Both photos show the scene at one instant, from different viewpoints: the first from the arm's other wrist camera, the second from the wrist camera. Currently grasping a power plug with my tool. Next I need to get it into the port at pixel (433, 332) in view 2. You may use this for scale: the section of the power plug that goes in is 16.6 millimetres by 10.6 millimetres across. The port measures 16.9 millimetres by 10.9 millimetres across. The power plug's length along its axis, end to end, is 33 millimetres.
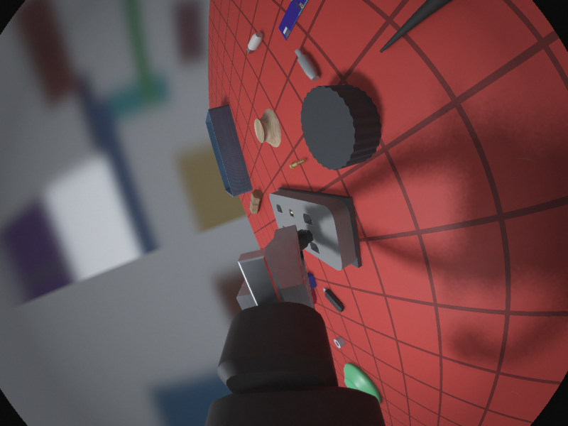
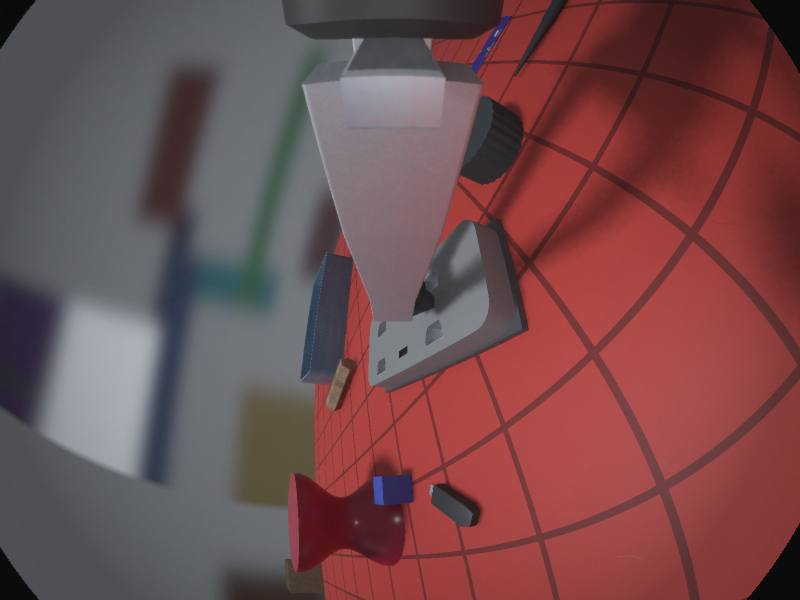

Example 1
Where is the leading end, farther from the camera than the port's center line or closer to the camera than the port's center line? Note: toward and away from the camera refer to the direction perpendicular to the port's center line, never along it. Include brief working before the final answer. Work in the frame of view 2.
View 2: leading end at (423, 304), port at (433, 332)
View 1: leading end at (306, 234), port at (314, 247)
Let g be the gap along the axis, d the offset away from view 2's camera, and s the offset downward in view 2
s ≈ -14.5 mm
In view 2 it looks 8.4 mm out along the axis: 0.87 g + 0.5 d + 0.03 s = 8.4
In view 1 it looks -14.9 mm across the axis (down is positive): -0.85 d + 0.53 s = -14.9
Solving: g = 5.3 mm, d = 8.5 mm
So: farther
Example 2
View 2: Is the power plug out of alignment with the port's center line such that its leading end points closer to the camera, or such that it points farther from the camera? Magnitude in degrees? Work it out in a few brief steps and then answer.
Leading end at (423, 304)
10 mm back along its center line: (411, 297)
If it were straight, that would be at (407, 300)
The difference has a component of 2.1 px closer to the camera
At about 0.75 px/mm, that's 2.1 / 0.75 = 2.8 mm
Its back end leans asin(2.8 / 10) = 16° that way, so its leading end points farther from the camera
So: 16 degrees farther
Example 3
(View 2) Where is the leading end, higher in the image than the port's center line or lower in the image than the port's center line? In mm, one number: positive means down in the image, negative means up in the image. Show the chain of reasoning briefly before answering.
Leading end at (423, 304), port at (433, 332)
Gap along the axis ≈ 5.2 mm
Pushed straight in, it lands at (430, 305)
Its miss has a component of 25.8 px up in the image
Scale that way ≈ 1.77 px/mm
Offset = 25.8 / 1.77 = 14.6 mm
So: -14.6
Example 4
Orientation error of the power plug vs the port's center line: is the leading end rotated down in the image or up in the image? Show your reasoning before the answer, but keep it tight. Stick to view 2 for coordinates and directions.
Leading end at (423, 304)
10 mm back along its center line: (411, 297)
If it were straight, that would be at (407, 300)
The difference has a component of 3.7 px up in the image
At about 1.81 px/mm, that's 3.7 / 1.81 = 2.0 mm
Its back end leans asin(2.0 / 10) = 12° that way, so its leading end points down in the image
So: down
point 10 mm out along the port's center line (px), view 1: (306, 251)
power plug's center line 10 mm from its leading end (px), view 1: (299, 238)
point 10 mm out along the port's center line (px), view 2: (417, 329)
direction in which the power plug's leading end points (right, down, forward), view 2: [0.71, 0.38, 0.59]
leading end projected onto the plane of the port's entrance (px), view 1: (310, 232)
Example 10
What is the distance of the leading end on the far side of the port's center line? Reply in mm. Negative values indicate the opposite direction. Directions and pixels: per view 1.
-7.3
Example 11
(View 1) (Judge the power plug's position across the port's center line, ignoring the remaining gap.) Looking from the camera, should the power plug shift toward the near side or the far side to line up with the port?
Far side
